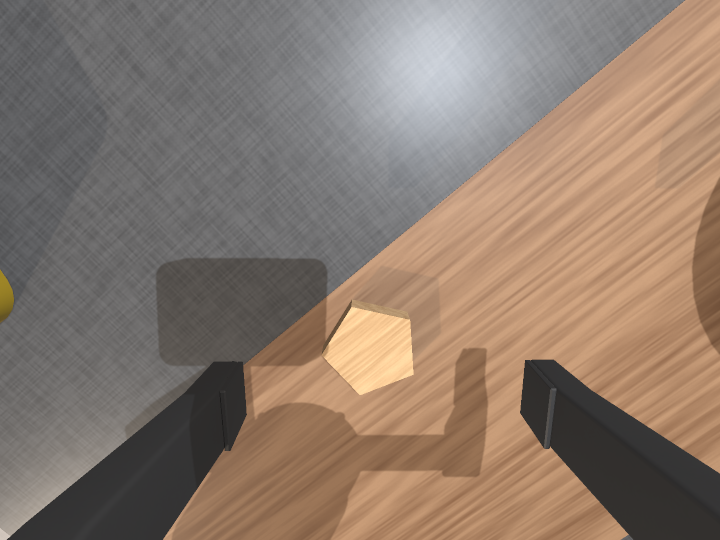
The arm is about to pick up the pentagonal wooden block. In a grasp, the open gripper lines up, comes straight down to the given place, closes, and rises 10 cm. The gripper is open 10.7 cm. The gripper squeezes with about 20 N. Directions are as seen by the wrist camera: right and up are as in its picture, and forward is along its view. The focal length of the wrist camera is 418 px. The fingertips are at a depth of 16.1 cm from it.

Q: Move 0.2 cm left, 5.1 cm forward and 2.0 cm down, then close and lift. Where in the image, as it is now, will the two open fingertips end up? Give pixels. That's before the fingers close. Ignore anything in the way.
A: (269, 399) and (479, 398)

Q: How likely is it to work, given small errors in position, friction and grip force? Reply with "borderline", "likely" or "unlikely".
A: unlikely

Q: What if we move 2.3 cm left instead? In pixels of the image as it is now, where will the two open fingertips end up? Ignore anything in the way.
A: (184, 388) and (461, 386)

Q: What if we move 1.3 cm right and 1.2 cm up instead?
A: (279, 357) and (556, 356)

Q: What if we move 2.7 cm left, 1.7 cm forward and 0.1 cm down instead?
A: (192, 379) and (442, 377)
